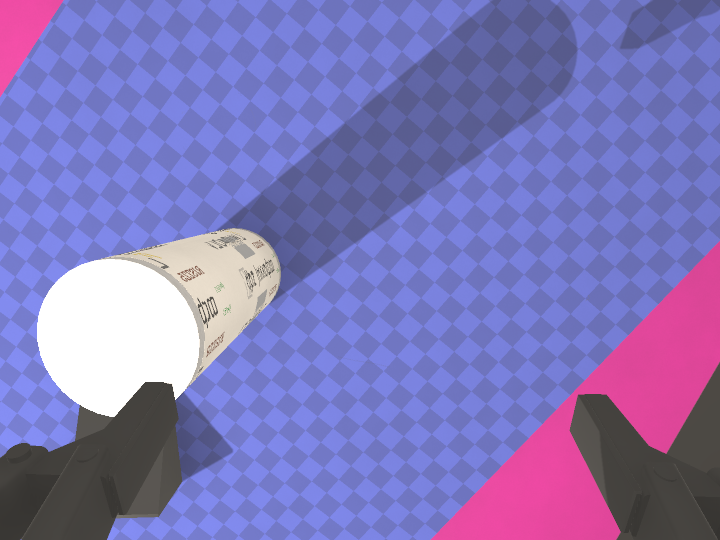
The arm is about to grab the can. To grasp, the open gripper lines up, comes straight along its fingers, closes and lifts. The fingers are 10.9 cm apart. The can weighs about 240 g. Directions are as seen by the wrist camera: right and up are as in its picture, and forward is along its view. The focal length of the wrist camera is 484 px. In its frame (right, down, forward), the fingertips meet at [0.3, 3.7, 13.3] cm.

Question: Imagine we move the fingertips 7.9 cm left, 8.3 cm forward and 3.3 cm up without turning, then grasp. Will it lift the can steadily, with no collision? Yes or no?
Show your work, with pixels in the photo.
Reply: Open fingertips: [70, 277] and [312, 282]
Their height above the table: 7.1 cm
Way in: clear.
The fingers overlap it by 6.6 cm from their tips.
Width at the pads: 5.4 cm
Once gripped, the pads press on it about 10° from head-on.
Weight: about 240 g
Center of mass: [195, 296]
The pads can hold that.
Answer: Yes

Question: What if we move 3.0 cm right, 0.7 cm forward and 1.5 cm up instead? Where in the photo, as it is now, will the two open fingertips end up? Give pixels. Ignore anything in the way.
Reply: [288, 344] and [667, 353]

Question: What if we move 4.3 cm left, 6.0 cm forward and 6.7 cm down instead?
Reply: [125, 526] and [396, 536]

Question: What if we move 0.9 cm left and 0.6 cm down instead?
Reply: [142, 421] and [538, 433]

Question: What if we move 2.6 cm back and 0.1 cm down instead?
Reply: [131, 437] and [626, 452]

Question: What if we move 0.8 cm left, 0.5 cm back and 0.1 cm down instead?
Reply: [138, 408] and [548, 420]

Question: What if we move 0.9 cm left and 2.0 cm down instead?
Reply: [142, 472] and [538, 485]

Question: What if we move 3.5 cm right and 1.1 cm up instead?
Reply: [303, 362] and [703, 372]

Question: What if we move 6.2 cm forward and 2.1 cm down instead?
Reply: [234, 411] and [504, 419]
